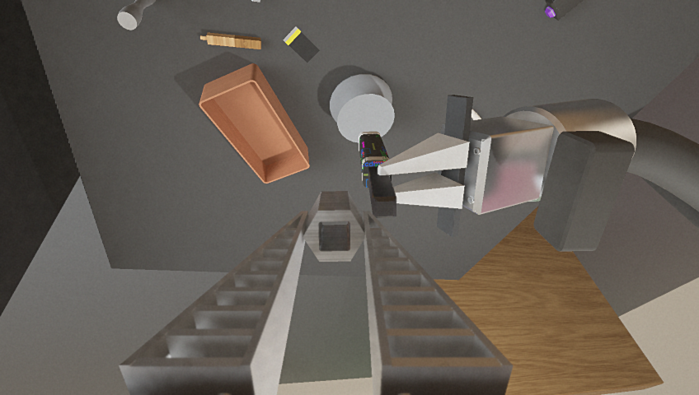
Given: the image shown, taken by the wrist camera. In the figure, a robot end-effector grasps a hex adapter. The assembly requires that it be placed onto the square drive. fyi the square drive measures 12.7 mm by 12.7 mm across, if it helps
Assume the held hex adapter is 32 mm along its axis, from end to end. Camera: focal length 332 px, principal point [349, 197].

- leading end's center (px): [334, 212]
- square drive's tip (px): [385, 208]
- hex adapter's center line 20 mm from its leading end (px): [334, 226]
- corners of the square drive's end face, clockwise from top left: [375, 200], [395, 199], [394, 217], [375, 218]
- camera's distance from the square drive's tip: 17.8 cm
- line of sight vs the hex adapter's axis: 18°
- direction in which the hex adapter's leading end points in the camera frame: [-0.04, -0.27, 0.96]
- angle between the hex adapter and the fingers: 8°
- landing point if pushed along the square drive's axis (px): [335, 205]
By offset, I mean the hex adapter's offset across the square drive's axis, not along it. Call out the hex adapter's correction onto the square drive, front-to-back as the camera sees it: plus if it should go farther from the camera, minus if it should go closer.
+4 mm
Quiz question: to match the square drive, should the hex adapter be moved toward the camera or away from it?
Away from it
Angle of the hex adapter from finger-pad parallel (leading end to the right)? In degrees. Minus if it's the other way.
-2
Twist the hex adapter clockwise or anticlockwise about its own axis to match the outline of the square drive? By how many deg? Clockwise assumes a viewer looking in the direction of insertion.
anticlockwise, 2°
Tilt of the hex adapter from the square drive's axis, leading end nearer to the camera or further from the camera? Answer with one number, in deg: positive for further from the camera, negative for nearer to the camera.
8
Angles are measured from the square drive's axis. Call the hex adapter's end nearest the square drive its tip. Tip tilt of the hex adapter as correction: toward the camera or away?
As correction, the tip should be tilted 8° toward the camera.
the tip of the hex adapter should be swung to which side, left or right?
right
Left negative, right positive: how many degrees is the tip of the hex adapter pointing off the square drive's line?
-3°
